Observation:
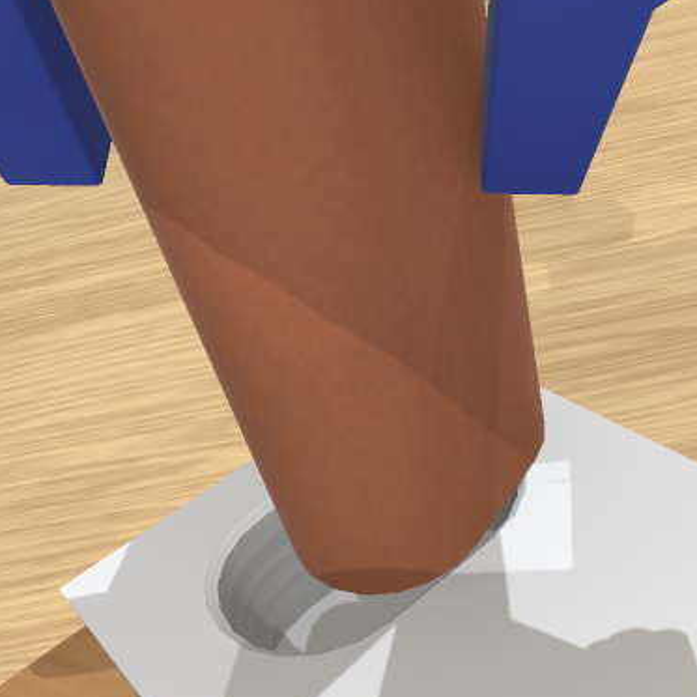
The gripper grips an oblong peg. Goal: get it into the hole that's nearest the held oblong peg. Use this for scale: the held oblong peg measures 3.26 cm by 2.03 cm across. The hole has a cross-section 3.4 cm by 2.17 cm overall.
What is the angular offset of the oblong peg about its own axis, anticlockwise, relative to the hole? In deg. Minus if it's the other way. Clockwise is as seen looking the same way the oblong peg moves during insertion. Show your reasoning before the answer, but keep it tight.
Across its tip, its midline runs from (345, 455) to (507, 499)
Matched to the hole, that would run from (364, 438) to (489, 519)
So it's rolled about 18° anticlockwise
Final answer: 18
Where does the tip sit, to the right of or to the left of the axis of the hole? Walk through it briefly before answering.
Tip at (422, 476), hole at (367, 521)
Gap along the axis ≈ 0.1 mm
Pushed straight in, it lands at (422, 477)
Its miss has a component of 65.4 px to the right
Scale that way ≈ 9.7 px/mm
Offset = 65.4 / 9.7 = 6.7 mm
Final answer: right
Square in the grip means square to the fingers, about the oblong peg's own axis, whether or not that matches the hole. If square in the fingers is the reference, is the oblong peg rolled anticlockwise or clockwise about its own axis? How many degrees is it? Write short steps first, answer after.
Across its tip, its midline runs from (345, 455) to (507, 499)
Square in the fingers, that would run from (328, 488) to (518, 463)
So it's rolled about 30° clockwise
Final answer: 30° clockwise
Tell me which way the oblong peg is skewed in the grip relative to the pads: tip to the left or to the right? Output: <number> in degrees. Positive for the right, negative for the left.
12
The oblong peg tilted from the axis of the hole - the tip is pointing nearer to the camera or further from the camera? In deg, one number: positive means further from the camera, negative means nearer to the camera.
0
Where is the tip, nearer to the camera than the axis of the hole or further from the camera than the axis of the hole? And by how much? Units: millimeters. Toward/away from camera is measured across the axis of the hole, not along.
3.9 mm further
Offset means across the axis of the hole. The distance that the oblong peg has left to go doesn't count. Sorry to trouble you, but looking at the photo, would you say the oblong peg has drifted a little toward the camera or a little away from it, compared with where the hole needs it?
away
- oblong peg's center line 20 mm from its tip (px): (377, 315)
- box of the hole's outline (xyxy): [214, 419, 516, 646]
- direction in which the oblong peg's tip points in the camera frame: [0.20, 0.72, 0.66]
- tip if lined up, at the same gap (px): (367, 520)
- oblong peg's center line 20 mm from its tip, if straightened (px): (377, 315)
